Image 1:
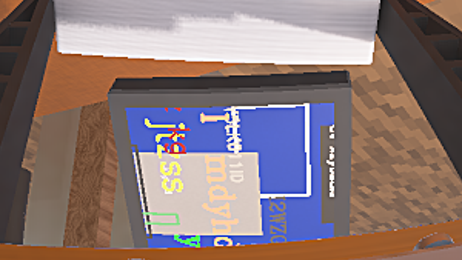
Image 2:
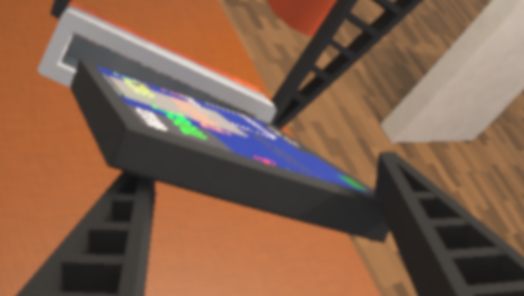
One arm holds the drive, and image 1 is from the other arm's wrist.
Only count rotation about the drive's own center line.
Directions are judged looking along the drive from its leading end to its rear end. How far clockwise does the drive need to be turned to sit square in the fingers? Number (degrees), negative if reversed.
20.7

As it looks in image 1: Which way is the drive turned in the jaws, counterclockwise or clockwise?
counterclockwise

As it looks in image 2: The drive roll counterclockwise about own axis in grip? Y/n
no

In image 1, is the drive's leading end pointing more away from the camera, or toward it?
toward
